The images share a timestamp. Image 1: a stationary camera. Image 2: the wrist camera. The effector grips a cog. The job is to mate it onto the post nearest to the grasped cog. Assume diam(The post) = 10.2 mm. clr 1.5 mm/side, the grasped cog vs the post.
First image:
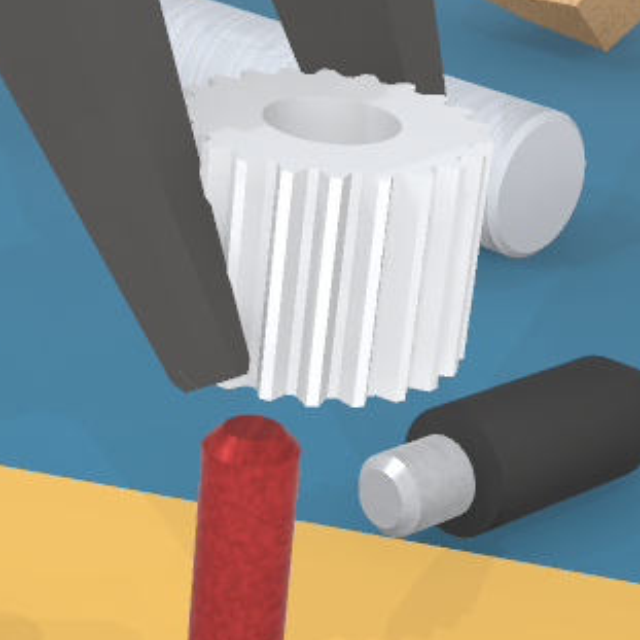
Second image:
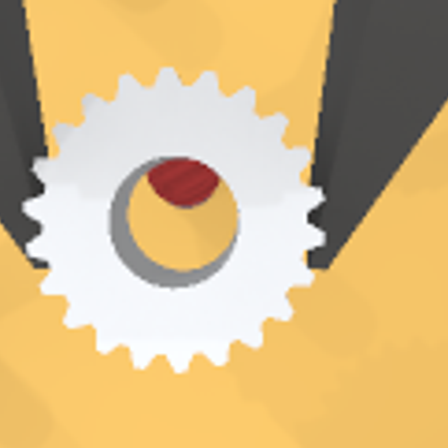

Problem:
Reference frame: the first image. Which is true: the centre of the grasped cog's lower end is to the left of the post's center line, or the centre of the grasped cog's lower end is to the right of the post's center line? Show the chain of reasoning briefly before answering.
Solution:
Leading end at [309, 334], post at [253, 427]
Gap along the axis ≈ 12.6 mm
Pushed straight on, it lands at [298, 449]
Its miss has a component of 47.3 px to the right
Scale that way ≈ 9.85 px/mm
Offset = 47.3 / 9.85 = 4.8 mm
So: right

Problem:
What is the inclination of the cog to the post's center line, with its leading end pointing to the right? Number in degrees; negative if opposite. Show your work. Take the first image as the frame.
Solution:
Leading end at [309, 334]
20 mm back along its center line: [329, 143]
If it were straight, that would be at [326, 140]
The difference has a component of 2.7 px to the right
At about 10.56 px/mm, that's 2.7 / 10.56 = 0.3 mm
Its tail end leans asin(0.3 / 20) = 1° that way, so its leading end points to the left
So: -1

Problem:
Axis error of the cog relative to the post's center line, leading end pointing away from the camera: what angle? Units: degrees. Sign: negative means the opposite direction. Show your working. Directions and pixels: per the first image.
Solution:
If it were straight, the cog would be seen about 68° from end-on
It's seen about 65° from end-on
Its tail end leans 68 - 65 = 3° nearer to the camera, so its leading end points further from the camera
So: 3

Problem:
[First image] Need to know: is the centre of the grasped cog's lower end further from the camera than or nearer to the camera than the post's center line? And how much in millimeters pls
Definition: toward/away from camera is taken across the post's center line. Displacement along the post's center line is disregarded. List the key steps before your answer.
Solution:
Leading end at [309, 334], post at [253, 427]
Gap along the axis ≈ 12.6 mm
Pushed straight on, it lands at [298, 449]
Its miss has a component of 17.8 px nearer to the camera
Scale that way ≈ 4.24 px/mm
Offset = 17.8 / 4.24 = 4.2 mm
So: 4.2 mm nearer
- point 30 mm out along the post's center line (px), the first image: [276, 148]
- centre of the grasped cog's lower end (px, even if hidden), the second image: [182, 214]
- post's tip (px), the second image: [184, 165]
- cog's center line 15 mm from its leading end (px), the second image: [177, 219]
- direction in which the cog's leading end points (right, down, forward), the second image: [0.03, -0.17, 0.98]
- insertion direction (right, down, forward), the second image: [0.00, -0.13, 0.99]
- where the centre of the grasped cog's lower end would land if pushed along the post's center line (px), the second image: [183, 215]
